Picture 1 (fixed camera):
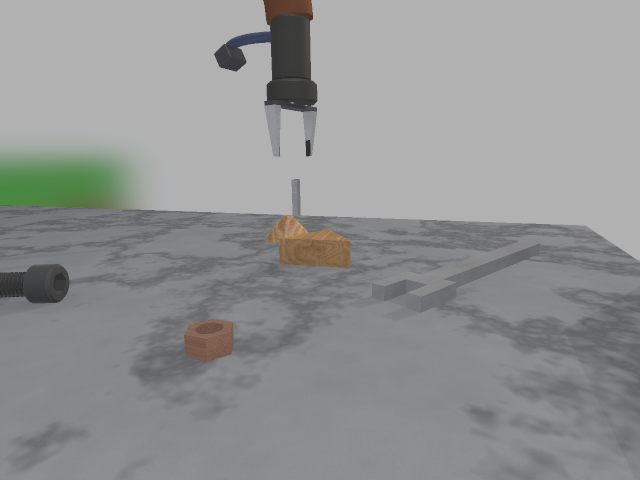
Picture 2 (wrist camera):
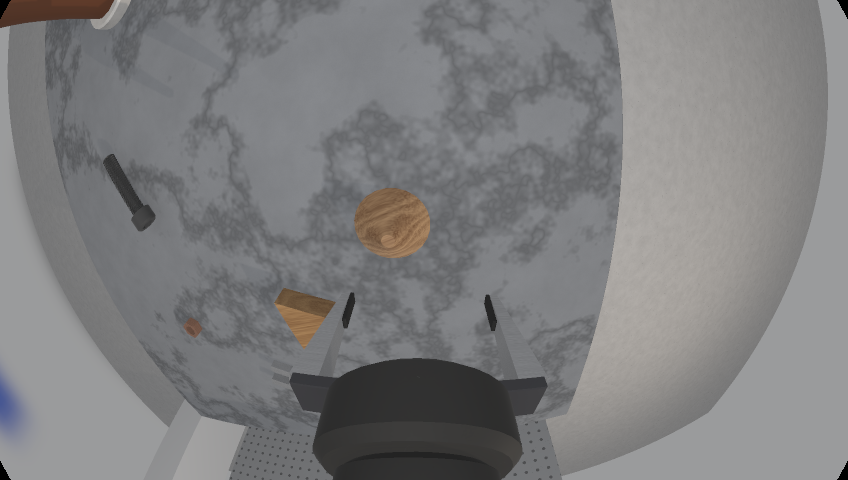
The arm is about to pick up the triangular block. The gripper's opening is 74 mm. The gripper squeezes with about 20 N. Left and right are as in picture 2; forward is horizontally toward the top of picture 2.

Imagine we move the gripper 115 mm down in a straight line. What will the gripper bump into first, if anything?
The cone
